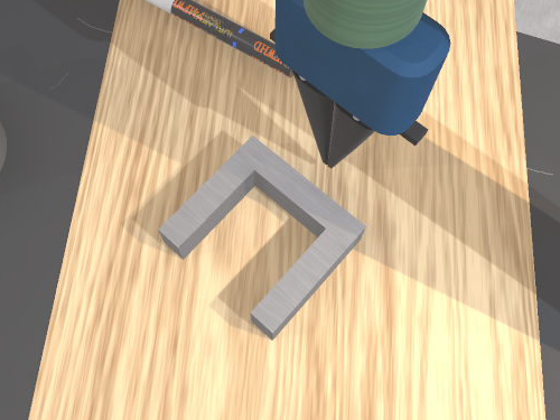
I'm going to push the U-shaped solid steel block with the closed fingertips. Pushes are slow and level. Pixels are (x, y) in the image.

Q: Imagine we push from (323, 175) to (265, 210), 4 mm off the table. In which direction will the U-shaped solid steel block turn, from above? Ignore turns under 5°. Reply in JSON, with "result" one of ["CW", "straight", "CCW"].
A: {"result": "CCW"}
